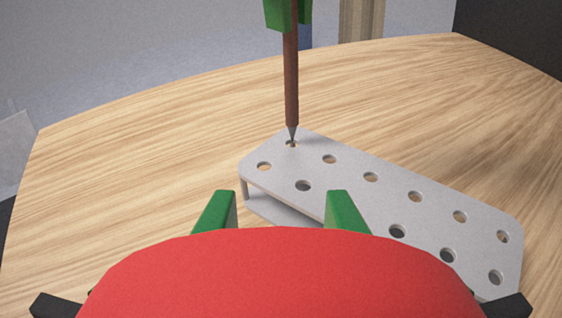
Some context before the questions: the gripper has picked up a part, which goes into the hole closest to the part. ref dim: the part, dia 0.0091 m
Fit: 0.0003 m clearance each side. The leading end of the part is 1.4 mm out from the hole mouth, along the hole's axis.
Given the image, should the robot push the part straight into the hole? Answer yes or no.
Yes. It's lined up and straight, so slide it straight in.
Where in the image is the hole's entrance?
(292, 142)
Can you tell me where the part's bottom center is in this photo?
(292, 141)
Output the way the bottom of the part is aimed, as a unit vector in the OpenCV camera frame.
[0.04, 0.78, 0.63]
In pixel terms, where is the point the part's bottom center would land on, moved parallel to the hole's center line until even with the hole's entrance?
(292, 142)
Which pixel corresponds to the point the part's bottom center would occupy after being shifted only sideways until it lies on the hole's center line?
(292, 141)
